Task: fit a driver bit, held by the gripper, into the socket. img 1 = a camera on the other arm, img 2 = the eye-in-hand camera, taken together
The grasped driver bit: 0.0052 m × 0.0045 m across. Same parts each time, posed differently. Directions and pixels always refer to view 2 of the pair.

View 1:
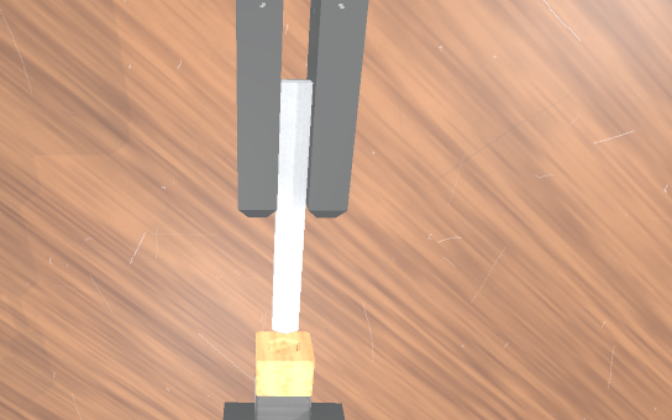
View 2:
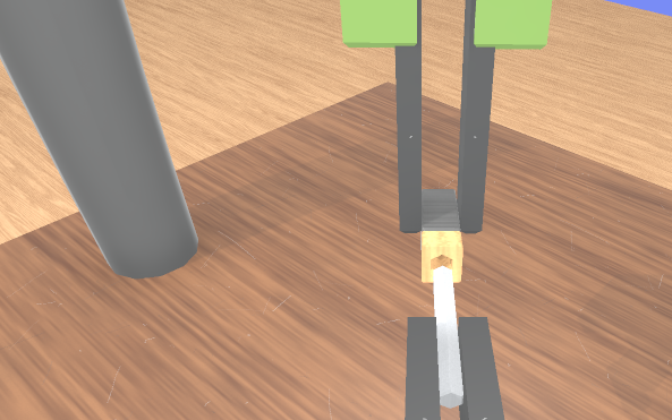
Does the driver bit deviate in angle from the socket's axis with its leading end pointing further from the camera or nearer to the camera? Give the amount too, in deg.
0.1 degrees further
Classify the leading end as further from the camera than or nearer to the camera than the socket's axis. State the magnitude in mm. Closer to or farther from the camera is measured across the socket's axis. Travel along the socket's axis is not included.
0 mm
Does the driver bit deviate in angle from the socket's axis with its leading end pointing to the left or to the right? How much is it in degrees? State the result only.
0.0 degrees
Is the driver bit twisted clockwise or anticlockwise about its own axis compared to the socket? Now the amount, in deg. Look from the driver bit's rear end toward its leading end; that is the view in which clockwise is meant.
0.0 degrees
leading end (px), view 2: [442, 273]
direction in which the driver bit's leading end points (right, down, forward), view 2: [-0.02, -0.61, 0.79]
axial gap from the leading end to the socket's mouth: 4 mm

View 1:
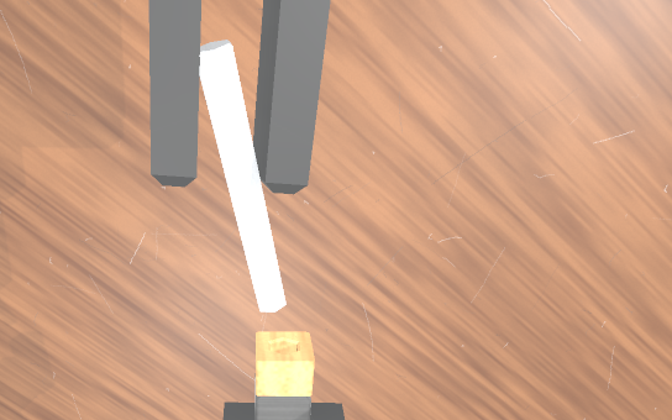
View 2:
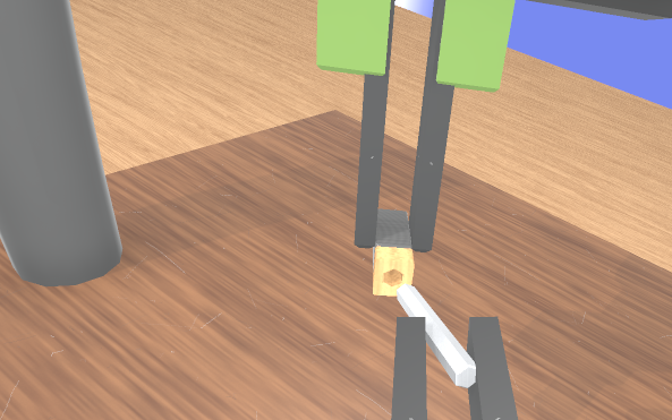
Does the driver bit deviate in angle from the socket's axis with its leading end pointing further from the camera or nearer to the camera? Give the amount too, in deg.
10.1 degrees further
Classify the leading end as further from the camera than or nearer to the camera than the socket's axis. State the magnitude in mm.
2 mm nearer
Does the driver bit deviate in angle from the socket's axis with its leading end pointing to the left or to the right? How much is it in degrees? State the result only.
14.3 degrees left
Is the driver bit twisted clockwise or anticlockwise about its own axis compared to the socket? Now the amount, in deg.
7.6 degrees anticlockwise
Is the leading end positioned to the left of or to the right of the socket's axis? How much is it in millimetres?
3 mm right
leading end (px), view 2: [405, 292]
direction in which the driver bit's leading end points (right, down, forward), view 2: [-0.34, -0.37, 0.86]
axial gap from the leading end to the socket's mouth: 9 mm
